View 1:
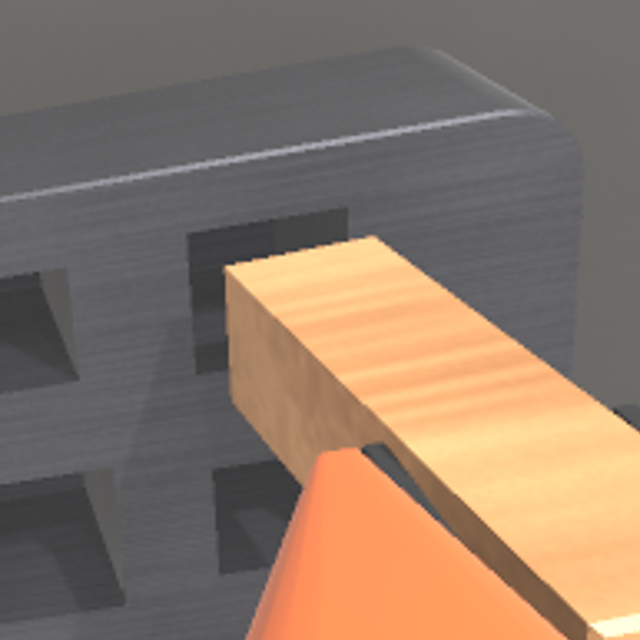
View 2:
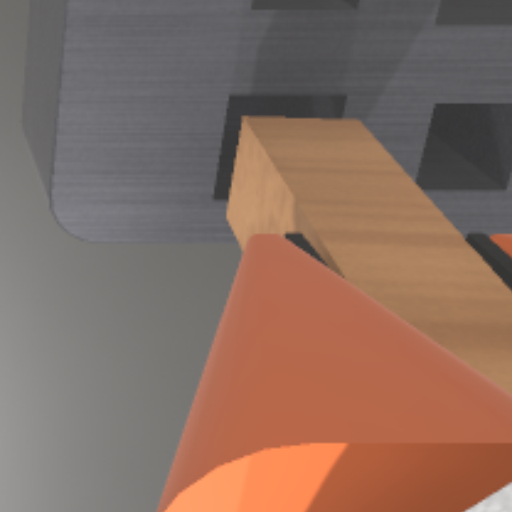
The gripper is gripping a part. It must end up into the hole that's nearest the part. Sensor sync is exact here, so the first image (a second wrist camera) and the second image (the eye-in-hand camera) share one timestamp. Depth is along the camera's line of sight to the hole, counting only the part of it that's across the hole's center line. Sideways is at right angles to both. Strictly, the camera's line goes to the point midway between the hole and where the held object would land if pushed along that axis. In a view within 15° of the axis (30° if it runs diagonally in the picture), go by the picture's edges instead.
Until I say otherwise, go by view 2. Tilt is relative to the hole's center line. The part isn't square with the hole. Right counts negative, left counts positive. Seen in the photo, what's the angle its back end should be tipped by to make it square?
-3.8°

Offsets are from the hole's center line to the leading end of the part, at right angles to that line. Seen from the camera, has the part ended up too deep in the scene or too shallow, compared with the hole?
Too shallow

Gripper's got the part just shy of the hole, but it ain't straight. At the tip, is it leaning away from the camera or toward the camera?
Away

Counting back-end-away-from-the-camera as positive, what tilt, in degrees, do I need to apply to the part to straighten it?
3.9 degrees
